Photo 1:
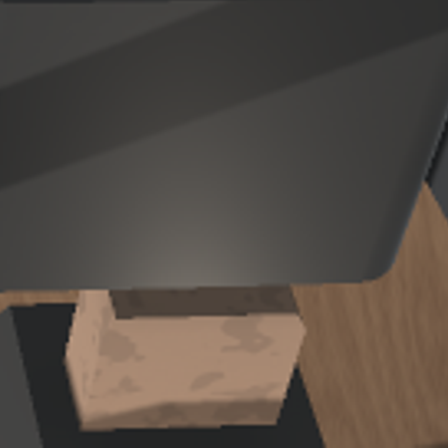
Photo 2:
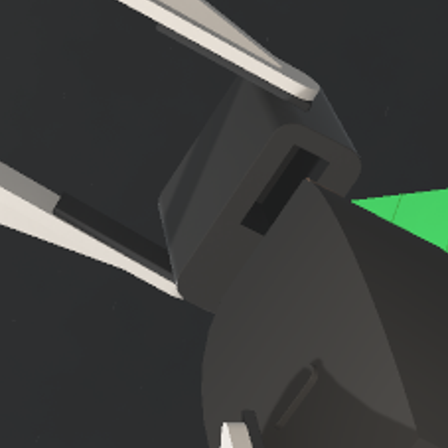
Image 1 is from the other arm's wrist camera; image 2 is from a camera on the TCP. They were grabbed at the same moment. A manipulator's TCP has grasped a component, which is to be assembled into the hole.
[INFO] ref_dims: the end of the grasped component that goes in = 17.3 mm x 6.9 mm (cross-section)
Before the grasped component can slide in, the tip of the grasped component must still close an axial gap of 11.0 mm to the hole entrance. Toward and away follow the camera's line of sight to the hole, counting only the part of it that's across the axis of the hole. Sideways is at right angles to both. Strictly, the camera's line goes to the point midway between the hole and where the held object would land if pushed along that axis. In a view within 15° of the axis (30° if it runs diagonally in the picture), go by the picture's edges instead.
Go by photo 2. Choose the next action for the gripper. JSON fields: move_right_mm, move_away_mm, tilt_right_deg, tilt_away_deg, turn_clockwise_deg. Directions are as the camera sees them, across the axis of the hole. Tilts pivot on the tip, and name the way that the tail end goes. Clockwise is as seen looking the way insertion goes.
{"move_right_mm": 0.2, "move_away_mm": -0.2, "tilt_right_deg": 0, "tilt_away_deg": 1, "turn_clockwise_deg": 0}
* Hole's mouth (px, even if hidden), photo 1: [224, 204]
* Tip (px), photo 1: [197, 285]
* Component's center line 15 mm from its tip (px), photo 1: [169, 390]
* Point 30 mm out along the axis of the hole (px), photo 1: [163, 416]
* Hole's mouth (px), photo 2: [284, 193]
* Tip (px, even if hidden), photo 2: [295, 223]
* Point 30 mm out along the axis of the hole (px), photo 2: [318, 276]
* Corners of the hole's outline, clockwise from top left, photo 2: [294, 143], [330, 162], [275, 241], [239, 223]
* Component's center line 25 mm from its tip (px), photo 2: [325, 296]
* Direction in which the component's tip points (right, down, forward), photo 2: [0.04, -0.36, 0.93]
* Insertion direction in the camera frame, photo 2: [0.03, -0.37, 0.93]
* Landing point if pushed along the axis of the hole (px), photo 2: [284, 194]
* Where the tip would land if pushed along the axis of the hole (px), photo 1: [220, 203]
